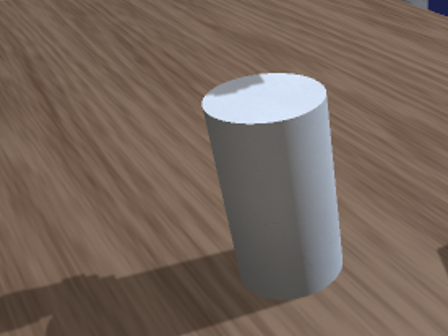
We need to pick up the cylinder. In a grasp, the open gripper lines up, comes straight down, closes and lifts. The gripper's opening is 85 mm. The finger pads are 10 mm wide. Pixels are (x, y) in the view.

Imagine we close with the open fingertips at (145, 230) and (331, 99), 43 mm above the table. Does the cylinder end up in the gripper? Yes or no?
Yes
